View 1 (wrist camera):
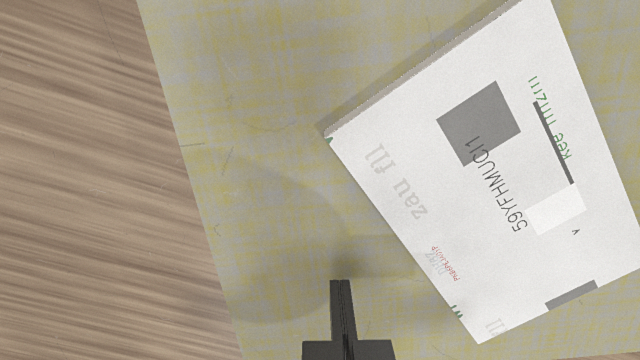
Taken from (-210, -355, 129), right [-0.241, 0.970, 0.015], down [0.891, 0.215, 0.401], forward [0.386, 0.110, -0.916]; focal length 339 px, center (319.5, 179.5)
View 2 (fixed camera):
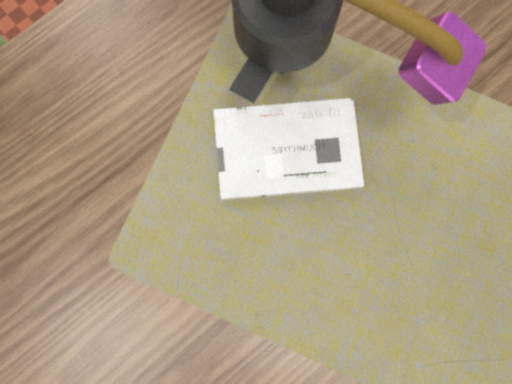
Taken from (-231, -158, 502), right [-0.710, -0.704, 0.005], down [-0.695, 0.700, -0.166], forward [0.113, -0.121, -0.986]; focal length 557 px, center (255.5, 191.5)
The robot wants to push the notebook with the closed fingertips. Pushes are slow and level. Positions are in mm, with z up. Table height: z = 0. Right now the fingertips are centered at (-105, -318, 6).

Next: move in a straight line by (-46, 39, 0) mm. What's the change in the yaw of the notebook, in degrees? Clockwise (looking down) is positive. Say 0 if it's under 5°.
0

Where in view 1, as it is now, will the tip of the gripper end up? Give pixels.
(456, 226)

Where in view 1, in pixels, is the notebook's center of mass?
(496, 199)

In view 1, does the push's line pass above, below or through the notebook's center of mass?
Through it
